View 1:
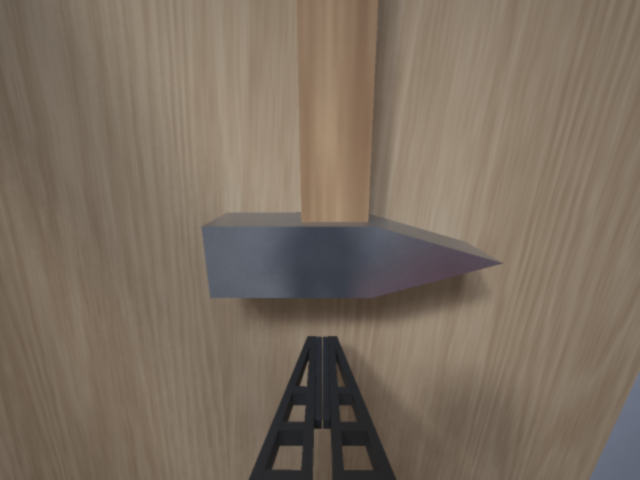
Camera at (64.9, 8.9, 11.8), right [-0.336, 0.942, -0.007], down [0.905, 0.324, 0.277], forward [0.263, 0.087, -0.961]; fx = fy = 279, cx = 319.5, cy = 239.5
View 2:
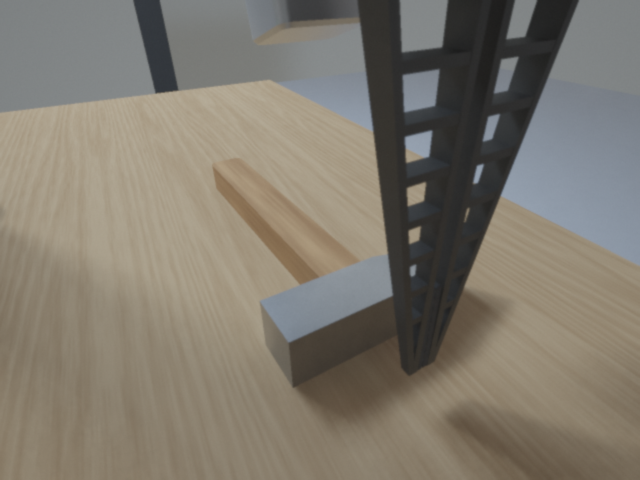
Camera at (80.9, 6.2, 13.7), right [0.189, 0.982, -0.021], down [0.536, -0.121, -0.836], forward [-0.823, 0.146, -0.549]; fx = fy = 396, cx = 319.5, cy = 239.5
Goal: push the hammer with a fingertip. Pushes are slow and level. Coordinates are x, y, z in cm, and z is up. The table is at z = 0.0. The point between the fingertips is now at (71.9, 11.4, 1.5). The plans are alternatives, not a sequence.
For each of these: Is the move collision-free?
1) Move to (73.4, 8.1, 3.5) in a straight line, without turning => Yes
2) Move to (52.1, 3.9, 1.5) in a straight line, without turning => No
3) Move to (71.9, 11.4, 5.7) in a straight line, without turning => Yes
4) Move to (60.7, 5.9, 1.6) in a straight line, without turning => No
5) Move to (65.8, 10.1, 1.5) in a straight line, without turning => No
